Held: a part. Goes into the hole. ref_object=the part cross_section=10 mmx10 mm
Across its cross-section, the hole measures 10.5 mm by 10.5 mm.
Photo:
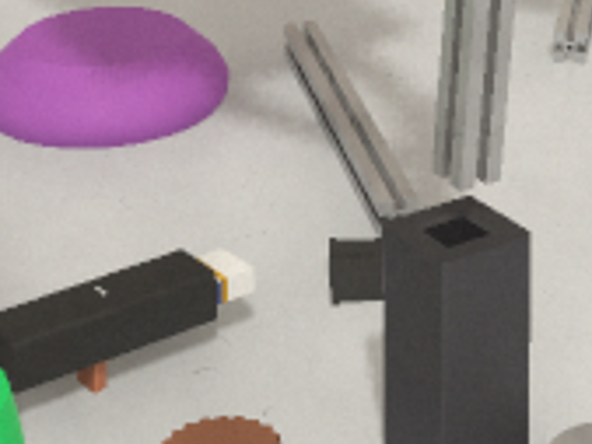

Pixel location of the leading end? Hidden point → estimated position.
(466, 176)
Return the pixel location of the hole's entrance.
(456, 228)
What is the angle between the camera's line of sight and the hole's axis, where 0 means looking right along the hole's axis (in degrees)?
64
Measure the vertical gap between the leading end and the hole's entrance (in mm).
9.9
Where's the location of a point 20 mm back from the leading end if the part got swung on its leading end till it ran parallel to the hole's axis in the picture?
(466, 82)
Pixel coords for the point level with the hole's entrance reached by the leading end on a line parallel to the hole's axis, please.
(465, 221)
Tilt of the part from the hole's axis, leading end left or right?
Left
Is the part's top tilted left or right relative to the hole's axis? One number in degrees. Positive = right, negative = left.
4
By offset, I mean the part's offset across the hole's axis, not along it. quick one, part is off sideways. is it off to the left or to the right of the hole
to the right
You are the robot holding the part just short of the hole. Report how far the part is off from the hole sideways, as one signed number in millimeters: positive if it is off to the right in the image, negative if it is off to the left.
+1.9 mm
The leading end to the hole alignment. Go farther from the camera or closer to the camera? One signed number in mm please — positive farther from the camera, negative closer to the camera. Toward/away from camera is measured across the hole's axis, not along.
-3.1
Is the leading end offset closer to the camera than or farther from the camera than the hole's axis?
Farther
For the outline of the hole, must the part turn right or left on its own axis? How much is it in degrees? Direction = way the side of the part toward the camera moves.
Can't tell exactly from this view: probably between 20° left and 13° right. A closer look or another angle would help.
